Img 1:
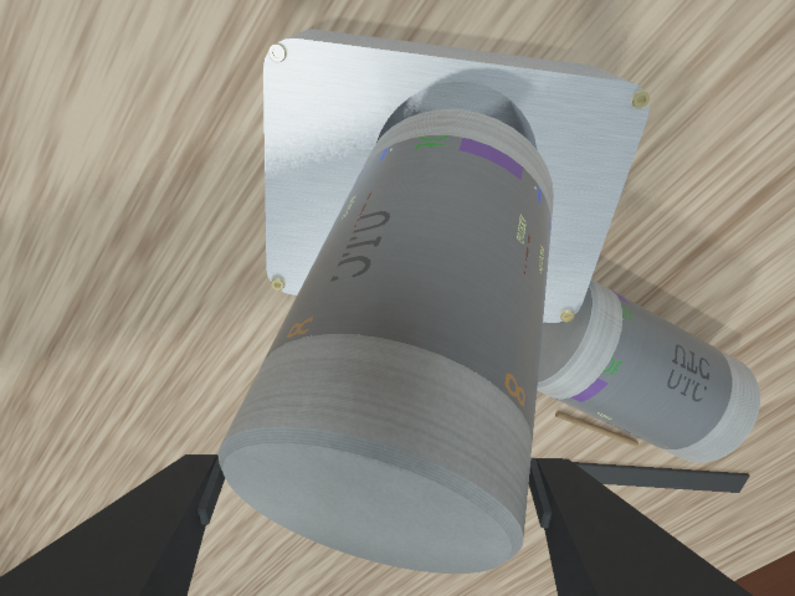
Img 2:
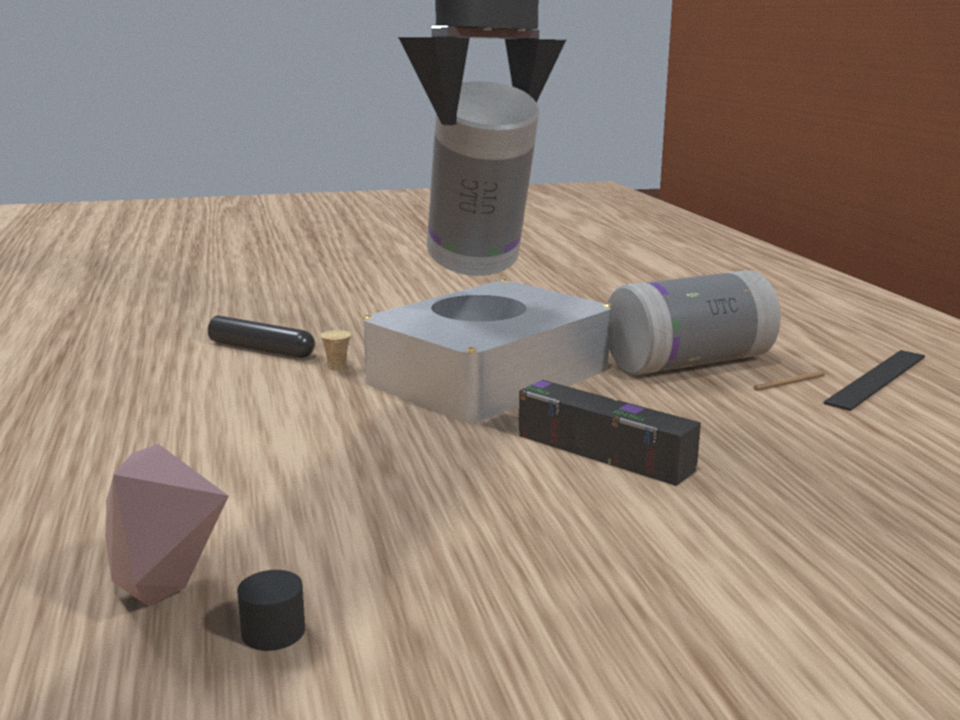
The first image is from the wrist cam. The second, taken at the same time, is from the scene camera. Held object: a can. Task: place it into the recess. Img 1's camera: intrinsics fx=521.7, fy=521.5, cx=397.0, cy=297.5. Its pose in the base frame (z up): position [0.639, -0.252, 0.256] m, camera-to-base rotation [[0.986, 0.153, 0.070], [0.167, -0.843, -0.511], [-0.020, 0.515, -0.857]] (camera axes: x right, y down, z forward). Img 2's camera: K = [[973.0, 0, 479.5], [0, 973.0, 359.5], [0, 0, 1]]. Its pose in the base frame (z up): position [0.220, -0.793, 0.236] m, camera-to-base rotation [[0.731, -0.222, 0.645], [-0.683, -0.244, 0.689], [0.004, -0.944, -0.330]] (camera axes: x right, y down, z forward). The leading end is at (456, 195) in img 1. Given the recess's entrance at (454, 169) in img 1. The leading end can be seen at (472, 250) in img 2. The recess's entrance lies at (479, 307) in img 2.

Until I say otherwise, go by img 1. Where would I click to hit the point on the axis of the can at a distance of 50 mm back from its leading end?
(424, 302)

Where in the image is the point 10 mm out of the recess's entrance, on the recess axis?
(456, 177)

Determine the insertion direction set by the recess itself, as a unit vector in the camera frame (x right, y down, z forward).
[0.02, -0.52, 0.86]

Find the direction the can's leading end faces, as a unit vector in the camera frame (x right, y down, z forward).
[0.25, -0.72, 0.64]

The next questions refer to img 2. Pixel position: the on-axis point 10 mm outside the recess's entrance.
(479, 293)

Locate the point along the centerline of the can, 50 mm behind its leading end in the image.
(479, 187)

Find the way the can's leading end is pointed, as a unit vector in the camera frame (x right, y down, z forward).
[-0.10, 0.76, 0.64]

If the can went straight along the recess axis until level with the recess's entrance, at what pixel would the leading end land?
(472, 307)

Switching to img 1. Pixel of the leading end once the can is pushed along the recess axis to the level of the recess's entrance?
(448, 160)

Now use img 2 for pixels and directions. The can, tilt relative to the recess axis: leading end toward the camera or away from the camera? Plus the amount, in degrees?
Away, 21°

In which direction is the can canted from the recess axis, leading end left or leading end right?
Left

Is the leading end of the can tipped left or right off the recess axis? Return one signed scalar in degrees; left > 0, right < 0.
+5

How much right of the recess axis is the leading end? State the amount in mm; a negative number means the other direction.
-4.6
